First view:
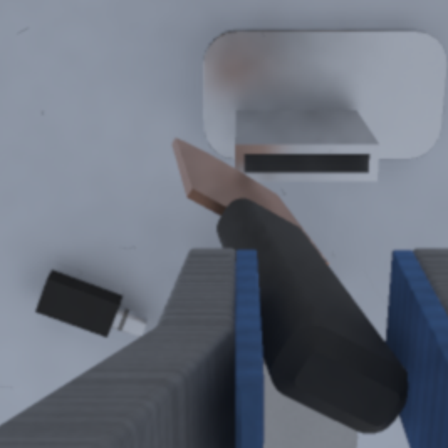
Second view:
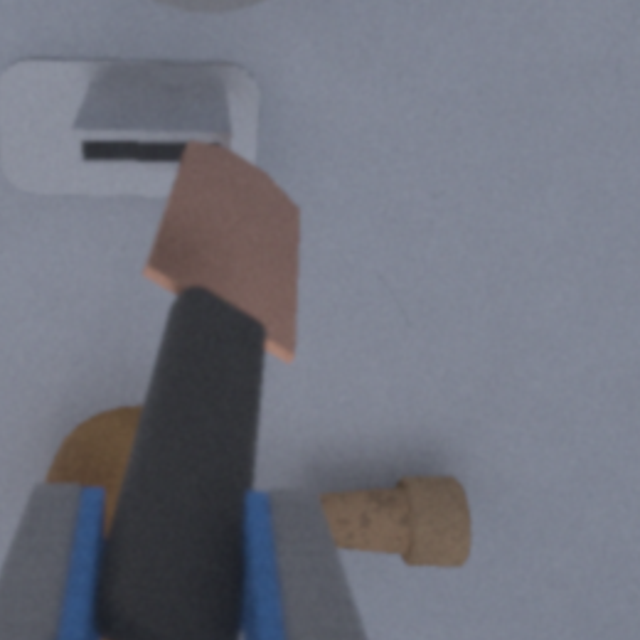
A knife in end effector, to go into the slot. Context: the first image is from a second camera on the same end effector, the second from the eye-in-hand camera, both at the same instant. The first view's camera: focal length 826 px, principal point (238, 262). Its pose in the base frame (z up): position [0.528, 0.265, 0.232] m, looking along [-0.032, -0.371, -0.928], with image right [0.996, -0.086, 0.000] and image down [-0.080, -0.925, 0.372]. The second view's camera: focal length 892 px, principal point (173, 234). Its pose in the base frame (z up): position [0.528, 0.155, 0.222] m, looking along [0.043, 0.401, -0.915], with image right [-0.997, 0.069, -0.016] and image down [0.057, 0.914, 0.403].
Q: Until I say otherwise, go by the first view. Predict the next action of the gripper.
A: Swing the knife's back end 7 degrees left and 4 degrees down in the image, pivoting on its tip. Turn it 31 degrees counterclockwise, as seen from its back end. Move the knife 19.8 mm right. Then push it straight in.
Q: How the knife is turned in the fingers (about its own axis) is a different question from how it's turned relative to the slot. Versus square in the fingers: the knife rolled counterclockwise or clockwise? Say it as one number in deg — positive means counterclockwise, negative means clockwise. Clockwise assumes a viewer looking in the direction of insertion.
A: -31
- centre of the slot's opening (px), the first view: (306, 163)
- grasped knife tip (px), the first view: (221, 163)
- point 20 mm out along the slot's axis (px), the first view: (314, 187)
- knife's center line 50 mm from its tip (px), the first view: (252, 217)
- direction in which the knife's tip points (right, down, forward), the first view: [-0.12, -0.30, 0.94]
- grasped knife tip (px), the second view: (246, 162)
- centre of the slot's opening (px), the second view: (151, 151)
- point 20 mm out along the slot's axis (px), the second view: (147, 185)
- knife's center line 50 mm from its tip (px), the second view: (224, 286)
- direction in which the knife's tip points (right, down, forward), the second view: [0.14, -0.46, 0.88]
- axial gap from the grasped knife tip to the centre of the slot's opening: 3.0 mm
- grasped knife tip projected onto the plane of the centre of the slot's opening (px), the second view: (245, 157)
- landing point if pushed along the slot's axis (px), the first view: (222, 159)
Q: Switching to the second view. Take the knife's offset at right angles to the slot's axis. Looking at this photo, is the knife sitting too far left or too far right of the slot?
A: It's sitting too far right.
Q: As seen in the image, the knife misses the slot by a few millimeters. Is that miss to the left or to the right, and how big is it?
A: To the right, 19.7 mm
